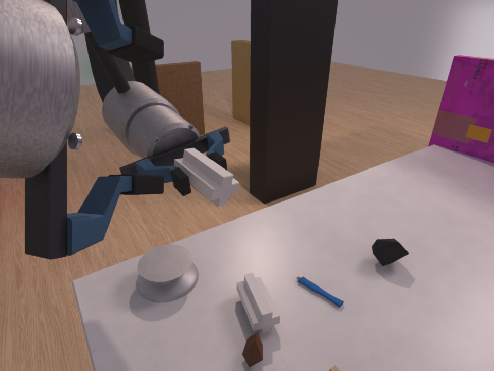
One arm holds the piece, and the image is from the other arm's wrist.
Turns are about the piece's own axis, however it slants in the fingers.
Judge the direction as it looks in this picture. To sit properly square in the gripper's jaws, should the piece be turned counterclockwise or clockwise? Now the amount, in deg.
counterclockwise, 18°
